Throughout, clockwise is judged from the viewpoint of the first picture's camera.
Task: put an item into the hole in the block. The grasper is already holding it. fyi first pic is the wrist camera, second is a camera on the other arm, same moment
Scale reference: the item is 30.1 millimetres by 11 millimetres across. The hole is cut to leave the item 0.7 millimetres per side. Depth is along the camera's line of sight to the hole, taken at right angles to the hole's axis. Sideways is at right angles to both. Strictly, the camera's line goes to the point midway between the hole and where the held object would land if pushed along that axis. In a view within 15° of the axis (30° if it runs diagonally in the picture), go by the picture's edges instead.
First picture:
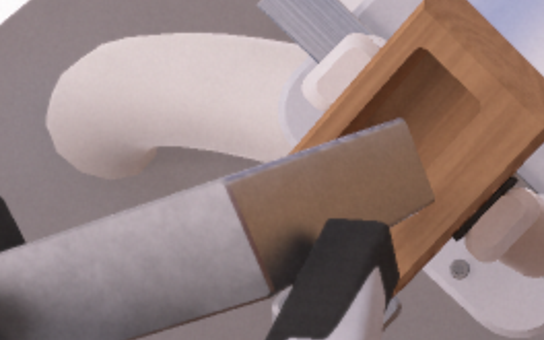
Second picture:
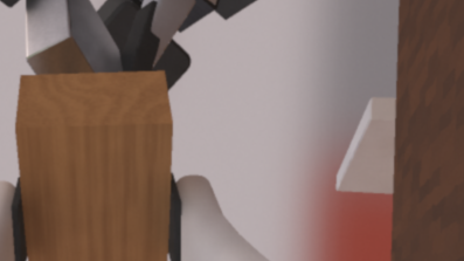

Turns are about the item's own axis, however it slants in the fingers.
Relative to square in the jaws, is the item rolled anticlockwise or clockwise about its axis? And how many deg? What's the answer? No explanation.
Anticlockwise, 21°
